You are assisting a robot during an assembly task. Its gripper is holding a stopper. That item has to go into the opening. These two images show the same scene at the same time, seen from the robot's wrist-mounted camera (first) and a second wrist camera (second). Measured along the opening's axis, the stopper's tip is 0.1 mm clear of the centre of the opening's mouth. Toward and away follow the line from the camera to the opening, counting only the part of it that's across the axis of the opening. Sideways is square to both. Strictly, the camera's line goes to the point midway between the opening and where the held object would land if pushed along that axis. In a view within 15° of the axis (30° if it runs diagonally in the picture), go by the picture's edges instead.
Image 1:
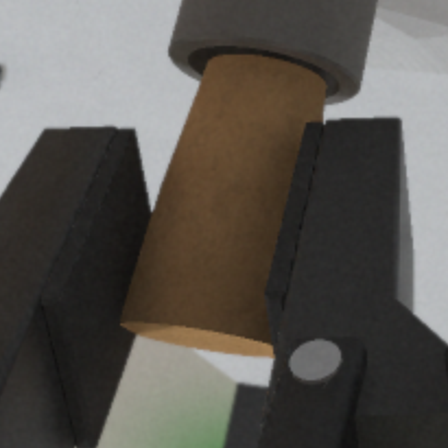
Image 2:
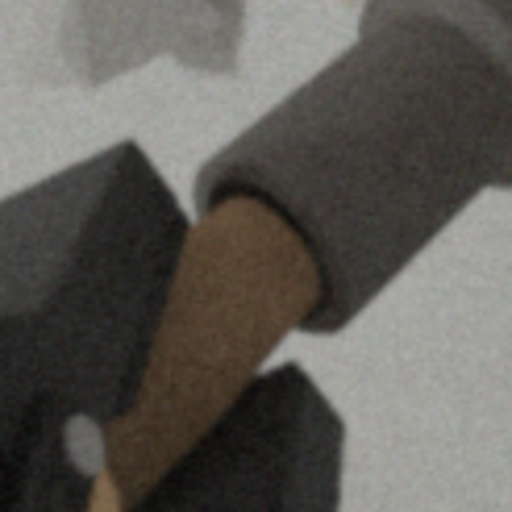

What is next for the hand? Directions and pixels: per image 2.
It's lined up and straight, so push it straight in.
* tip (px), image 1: [267, 76]
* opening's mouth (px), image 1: [264, 74]
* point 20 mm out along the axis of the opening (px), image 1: [225, 236]
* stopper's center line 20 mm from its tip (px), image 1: [229, 238]
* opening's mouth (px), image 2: [268, 249]
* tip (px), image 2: [268, 253]
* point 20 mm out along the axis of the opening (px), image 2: [135, 366]
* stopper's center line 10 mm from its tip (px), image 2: [205, 310]
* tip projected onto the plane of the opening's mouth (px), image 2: [269, 253]
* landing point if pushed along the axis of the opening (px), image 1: [267, 74]
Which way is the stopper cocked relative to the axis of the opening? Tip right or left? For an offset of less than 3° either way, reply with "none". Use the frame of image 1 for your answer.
none
